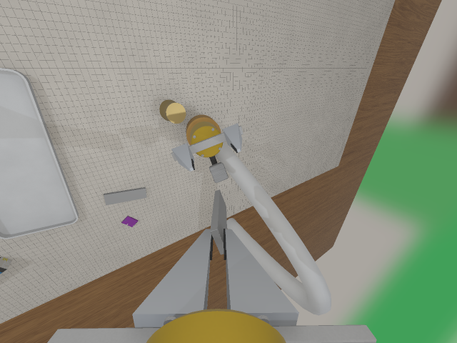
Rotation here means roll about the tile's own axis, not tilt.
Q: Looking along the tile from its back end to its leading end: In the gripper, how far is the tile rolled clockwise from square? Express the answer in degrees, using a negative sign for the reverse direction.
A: -20.6
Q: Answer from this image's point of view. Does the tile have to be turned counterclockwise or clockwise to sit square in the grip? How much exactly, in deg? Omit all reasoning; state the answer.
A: 20.6 degrees clockwise
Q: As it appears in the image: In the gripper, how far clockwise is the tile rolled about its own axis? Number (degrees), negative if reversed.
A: -20.6
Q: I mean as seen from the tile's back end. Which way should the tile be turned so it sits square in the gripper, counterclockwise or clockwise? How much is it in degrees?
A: 20.6 degrees clockwise
